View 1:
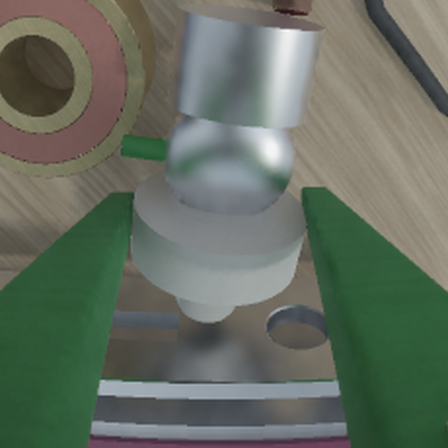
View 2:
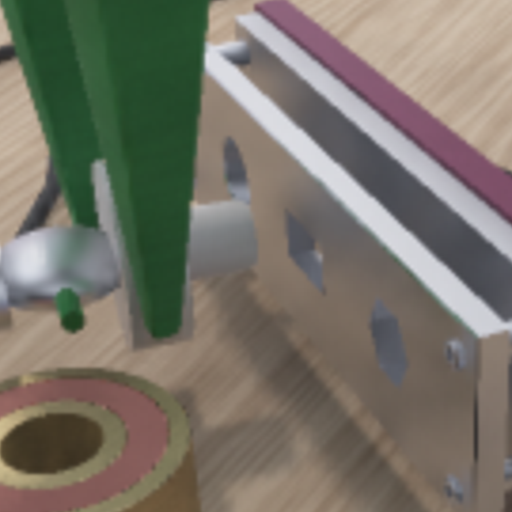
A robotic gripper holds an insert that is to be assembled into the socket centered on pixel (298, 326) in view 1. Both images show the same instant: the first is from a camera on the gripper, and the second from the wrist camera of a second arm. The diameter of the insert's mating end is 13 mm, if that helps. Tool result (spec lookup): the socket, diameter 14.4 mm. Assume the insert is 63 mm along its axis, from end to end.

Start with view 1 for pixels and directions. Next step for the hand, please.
Swing the insert's tail end 8° to the left, pivoting on its tip. Move the insert 20.8 mm to the right. Then push it straight in.
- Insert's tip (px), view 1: x=205, y=305
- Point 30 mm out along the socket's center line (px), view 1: x=309, y=211
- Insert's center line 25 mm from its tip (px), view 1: x=220, y=208
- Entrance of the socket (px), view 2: x=235, y=175
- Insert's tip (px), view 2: x=250, y=233
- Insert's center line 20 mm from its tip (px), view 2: x=144, y=252
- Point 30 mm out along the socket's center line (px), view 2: x=87, y=211
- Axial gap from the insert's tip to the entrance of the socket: 4.9 mm
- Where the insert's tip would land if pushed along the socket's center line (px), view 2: x=275, y=227
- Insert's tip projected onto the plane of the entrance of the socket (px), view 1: x=205, y=321
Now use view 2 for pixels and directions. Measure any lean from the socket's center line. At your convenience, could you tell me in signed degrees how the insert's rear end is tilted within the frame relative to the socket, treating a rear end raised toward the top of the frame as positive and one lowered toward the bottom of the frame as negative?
+4°
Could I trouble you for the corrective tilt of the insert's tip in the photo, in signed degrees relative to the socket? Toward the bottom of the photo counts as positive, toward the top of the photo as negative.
-4°
